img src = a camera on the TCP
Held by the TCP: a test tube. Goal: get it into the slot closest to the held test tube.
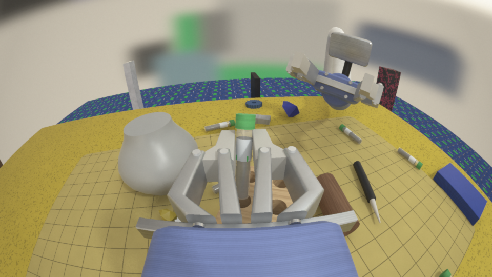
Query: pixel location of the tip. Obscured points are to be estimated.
(241, 196)
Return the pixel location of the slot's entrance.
(241, 200)
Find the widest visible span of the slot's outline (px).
19 px
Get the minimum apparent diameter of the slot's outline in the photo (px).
15 px
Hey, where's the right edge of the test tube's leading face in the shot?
(248, 196)
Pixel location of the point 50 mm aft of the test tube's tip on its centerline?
(245, 127)
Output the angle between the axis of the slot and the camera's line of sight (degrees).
38.8°
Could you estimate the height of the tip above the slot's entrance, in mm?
1.8 mm
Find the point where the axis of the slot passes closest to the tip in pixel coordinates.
(241, 199)
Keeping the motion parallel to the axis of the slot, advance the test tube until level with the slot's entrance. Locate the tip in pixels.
(241, 198)
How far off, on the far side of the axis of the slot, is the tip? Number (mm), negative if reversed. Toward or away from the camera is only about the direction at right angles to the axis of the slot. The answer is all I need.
2.3
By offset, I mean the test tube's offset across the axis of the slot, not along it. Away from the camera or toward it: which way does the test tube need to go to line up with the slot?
toward
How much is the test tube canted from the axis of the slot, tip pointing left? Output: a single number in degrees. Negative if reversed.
5.4
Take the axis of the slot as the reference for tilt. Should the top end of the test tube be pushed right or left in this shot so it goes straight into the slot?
Left.
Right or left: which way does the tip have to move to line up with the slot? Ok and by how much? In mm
left, 0.2 mm
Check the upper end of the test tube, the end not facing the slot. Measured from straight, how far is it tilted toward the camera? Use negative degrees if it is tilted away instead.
-19.9°
